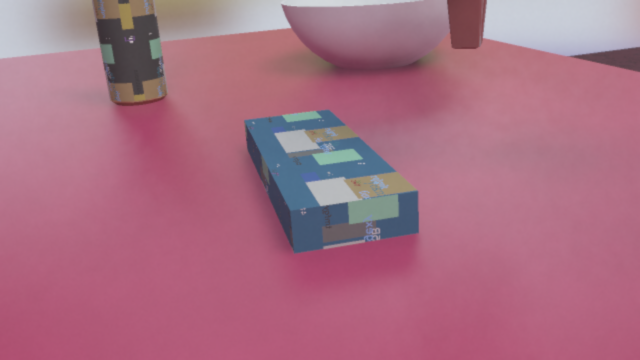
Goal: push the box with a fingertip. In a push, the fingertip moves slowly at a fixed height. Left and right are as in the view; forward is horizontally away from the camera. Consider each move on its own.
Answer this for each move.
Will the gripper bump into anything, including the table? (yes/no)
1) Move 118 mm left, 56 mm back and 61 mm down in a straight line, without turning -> yes
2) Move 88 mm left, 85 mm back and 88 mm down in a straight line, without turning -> yes
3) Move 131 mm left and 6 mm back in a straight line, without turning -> no
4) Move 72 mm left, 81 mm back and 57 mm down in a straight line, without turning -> yes
